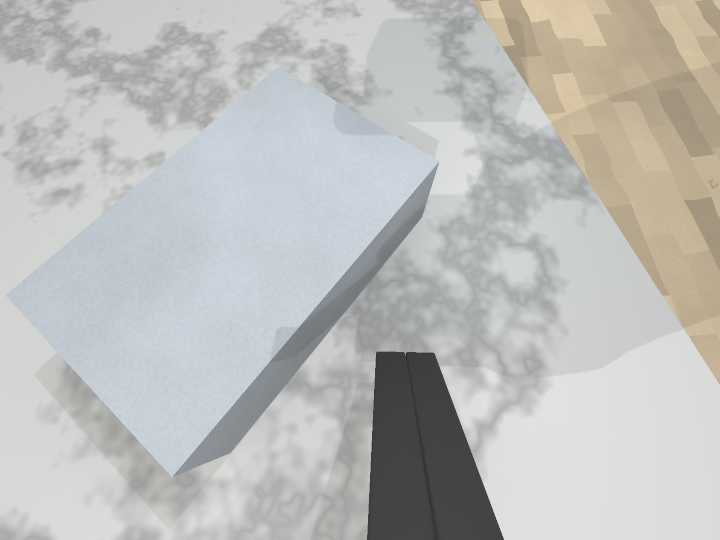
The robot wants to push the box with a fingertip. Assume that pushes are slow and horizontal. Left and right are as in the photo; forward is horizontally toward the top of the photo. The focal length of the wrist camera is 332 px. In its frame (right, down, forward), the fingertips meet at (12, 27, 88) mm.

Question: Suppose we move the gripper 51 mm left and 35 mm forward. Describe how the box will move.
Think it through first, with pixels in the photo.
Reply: The push goes from (404, 370) to (229, 251).
In the photo, it goes mostly left.
The center of mass is at (255, 248). Projected to the push's height, it's at (261, 255).
The push's line passes below the center of mass.
Pushing left, below the center of mass, turns it clockwise.
Answer: It slides, and turns clockwise by about 20° (seen from above).

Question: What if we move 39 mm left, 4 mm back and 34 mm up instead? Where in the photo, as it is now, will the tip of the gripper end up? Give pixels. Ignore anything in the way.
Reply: (189, 379)

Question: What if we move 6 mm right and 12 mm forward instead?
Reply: (425, 326)
